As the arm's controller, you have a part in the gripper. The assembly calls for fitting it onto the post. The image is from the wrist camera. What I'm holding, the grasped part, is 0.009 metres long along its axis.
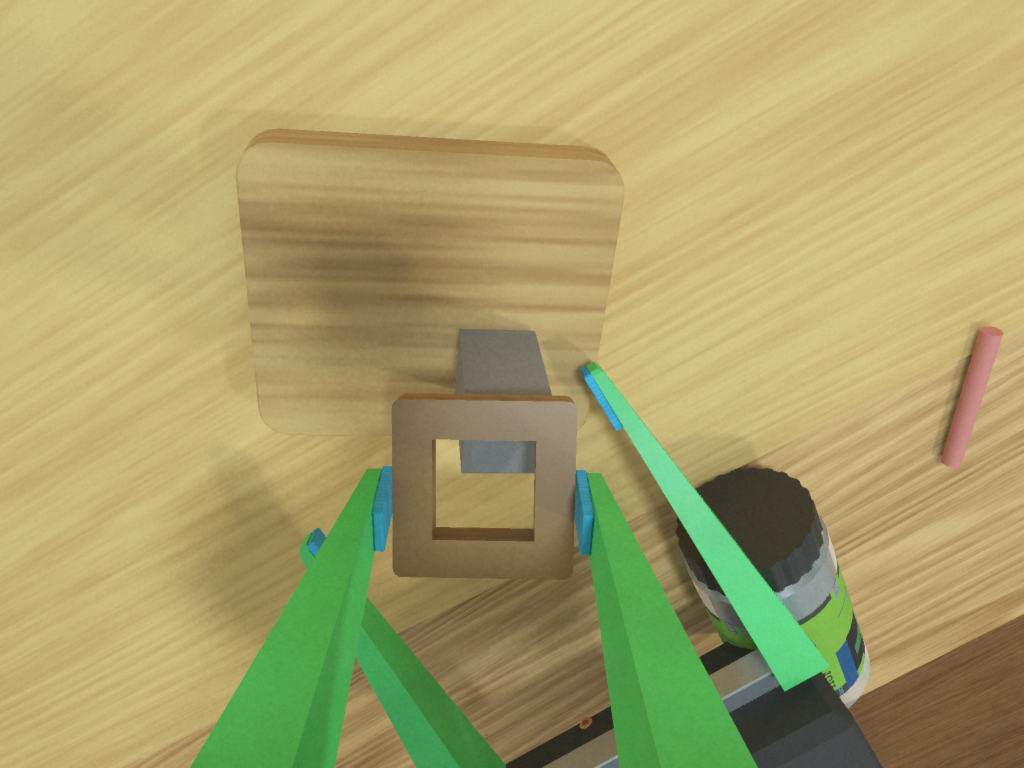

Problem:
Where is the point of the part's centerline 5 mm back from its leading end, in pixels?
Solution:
(484, 486)

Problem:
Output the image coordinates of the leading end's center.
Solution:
(485, 480)

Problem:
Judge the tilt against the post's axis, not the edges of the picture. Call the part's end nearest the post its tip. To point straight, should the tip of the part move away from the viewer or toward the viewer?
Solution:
toward

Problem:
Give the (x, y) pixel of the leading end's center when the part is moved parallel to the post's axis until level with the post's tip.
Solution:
(481, 453)

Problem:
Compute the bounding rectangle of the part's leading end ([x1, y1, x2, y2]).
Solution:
[397, 392, 574, 565]

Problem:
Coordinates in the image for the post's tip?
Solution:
(507, 444)

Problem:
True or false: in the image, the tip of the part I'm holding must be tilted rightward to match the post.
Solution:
False

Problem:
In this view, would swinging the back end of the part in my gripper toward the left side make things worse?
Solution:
Yes

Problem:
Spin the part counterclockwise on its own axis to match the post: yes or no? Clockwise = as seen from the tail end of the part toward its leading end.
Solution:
No

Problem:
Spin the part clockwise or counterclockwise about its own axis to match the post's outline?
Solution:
Clockwise

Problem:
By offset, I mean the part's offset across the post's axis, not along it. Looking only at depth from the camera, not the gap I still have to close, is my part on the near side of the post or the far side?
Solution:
It's on the far side.

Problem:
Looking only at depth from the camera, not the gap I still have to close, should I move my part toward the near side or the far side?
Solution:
Toward the near side.

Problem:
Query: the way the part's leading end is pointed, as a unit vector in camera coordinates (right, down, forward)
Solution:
[0.01, -0.14, 0.99]
